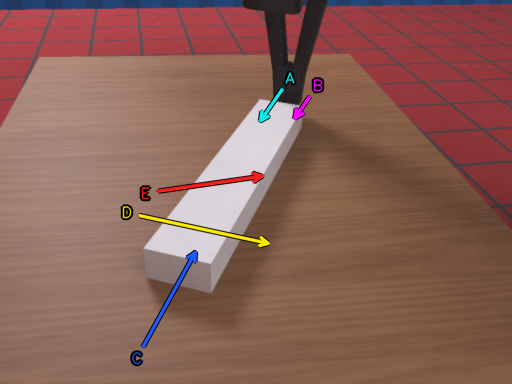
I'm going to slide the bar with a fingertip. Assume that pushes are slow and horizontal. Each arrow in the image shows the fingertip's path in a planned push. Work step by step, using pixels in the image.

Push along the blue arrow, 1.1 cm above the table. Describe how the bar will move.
Center of mass: [241, 173]
Path: [143, 346] to [195, 252]
The line of the push goes through the center of mass.
That leaves almost no lever to turn it.
Answer: It slides along with almost no turn.
